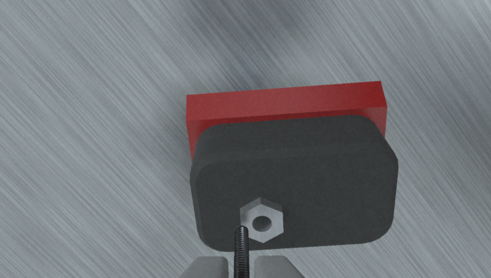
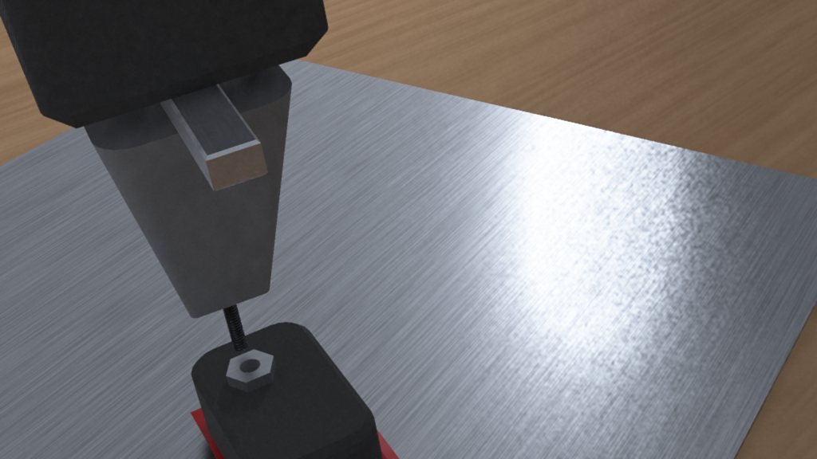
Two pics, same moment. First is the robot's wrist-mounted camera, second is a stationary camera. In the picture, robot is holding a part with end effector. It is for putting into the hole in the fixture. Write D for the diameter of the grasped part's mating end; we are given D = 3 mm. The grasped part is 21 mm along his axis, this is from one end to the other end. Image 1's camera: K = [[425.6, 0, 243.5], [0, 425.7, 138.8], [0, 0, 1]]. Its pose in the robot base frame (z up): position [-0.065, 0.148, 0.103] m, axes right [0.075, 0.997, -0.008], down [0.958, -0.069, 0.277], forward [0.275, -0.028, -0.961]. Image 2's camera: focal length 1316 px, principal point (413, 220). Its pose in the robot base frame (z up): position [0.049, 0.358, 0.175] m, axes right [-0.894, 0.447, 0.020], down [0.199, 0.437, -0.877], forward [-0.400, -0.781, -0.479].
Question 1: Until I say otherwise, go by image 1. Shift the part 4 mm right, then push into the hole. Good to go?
Yes. It's already straight, so go ahead.
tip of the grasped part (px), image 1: (241, 230)
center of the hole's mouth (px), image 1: (262, 223)
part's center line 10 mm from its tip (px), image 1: (241, 264)
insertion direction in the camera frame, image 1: [-0.01, -0.45, 0.89]
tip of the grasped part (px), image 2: (240, 347)
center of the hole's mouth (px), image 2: (249, 365)
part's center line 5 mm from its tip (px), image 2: (235, 328)
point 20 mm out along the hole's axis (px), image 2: (228, 287)
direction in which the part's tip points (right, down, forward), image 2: [0.14, 0.83, 0.54]
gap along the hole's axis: 2 mm
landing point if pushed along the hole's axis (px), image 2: (242, 354)
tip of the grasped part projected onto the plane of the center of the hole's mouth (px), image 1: (241, 224)
